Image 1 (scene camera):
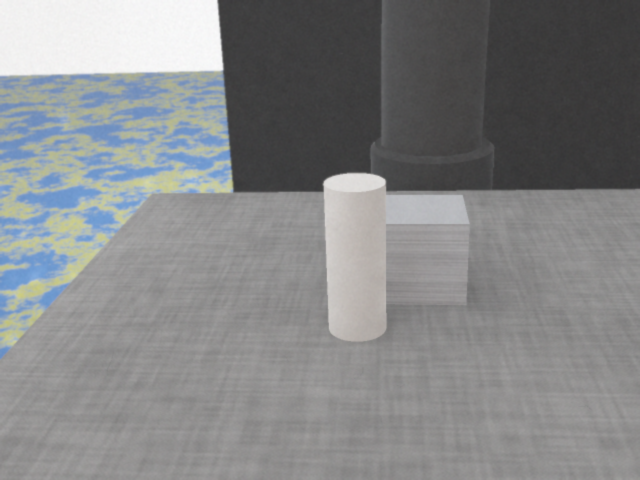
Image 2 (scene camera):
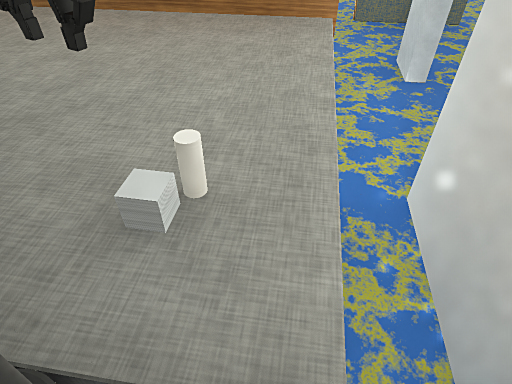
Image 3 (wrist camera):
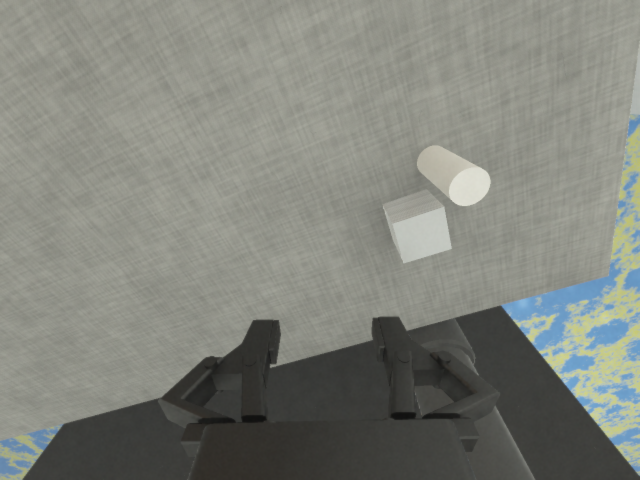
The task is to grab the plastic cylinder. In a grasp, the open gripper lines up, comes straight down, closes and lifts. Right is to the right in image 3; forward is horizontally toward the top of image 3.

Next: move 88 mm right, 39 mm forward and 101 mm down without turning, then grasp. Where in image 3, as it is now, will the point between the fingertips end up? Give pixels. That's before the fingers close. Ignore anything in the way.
(447, 176)

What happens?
It's held firmly, and lifts cleanly.

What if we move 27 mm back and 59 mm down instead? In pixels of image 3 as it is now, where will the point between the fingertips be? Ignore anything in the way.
(323, 288)

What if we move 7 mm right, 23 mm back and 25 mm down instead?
(336, 321)
